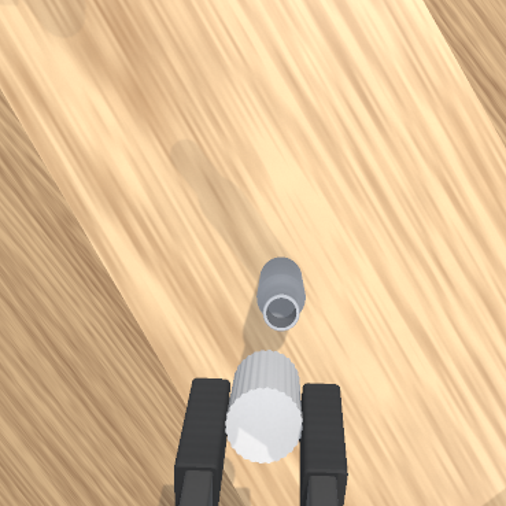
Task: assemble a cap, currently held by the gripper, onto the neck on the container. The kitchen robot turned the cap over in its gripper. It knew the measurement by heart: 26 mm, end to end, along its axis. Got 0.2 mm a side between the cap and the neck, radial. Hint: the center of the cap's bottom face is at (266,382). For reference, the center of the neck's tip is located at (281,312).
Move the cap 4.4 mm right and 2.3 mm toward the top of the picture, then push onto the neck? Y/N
Yes. It's already straight, so go ahead.
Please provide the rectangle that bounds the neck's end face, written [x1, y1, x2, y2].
[262, 294, 299, 331]
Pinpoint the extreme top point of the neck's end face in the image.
(281,294)
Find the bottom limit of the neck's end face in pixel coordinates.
(281,331)
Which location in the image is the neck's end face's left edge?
(262,313)
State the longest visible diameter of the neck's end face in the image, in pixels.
37 px
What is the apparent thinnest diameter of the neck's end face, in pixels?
36 px
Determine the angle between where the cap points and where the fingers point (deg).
21°
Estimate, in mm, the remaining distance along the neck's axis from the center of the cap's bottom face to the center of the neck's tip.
Hard to tell when looking along the axis: roughly 55 to 81 mm. A side view would settle it.
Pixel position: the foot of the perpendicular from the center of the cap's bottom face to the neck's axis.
(282,374)
